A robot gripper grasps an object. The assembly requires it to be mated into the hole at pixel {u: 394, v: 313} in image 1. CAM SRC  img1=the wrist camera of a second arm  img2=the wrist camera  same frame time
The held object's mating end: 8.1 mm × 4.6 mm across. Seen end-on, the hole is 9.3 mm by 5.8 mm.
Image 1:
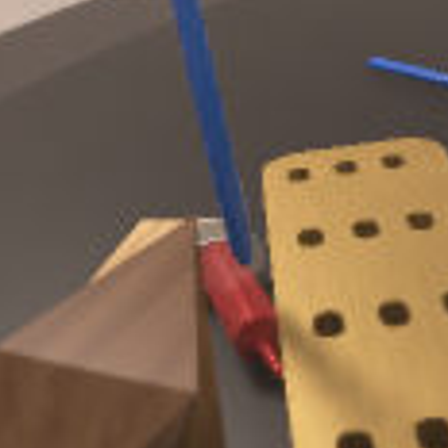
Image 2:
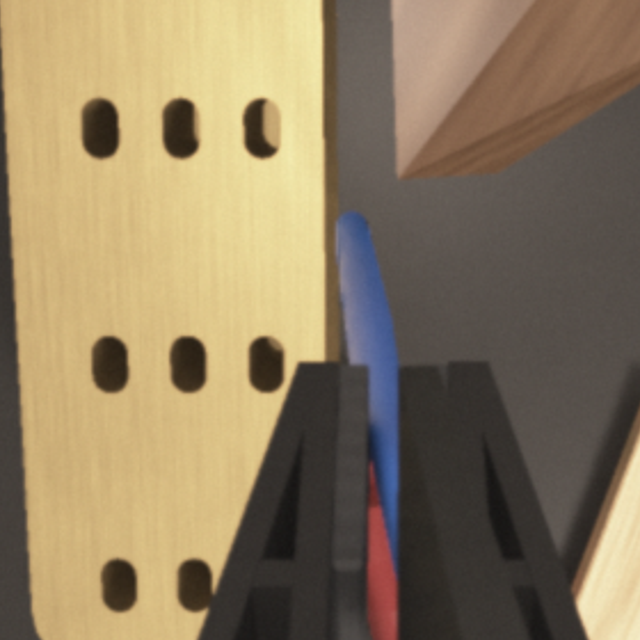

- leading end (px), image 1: (246, 260)
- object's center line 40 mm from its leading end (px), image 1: (199, 61)
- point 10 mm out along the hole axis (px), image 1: (389, 266)
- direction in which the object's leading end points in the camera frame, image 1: [0.15, 0.90, 0.40]
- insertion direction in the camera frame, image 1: [0.07, 0.88, 0.47]
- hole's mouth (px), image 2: (181, 128)
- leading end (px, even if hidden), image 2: (351, 233)
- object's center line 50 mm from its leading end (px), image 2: (366, 317)
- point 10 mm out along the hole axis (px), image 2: (170, 131)
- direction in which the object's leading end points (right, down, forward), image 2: [-0.06, -0.28, 0.96]
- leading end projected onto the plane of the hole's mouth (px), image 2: (352, 228)
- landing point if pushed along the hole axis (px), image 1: (252, 294)
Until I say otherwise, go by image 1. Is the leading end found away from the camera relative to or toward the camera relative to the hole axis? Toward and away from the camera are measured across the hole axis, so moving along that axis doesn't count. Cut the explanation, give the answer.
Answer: away
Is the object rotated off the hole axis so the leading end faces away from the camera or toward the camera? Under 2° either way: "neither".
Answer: toward
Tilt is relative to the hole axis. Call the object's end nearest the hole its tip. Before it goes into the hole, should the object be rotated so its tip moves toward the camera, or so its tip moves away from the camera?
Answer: It should be rotated so its tip moves away from the camera.
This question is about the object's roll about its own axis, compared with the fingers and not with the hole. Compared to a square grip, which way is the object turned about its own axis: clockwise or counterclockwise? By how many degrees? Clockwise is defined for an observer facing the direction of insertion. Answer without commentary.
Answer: 0°
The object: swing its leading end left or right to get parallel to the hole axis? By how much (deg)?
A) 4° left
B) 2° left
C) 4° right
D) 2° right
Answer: A
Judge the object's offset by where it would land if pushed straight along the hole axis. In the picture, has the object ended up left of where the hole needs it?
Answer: Yes
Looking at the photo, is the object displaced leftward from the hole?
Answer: Yes
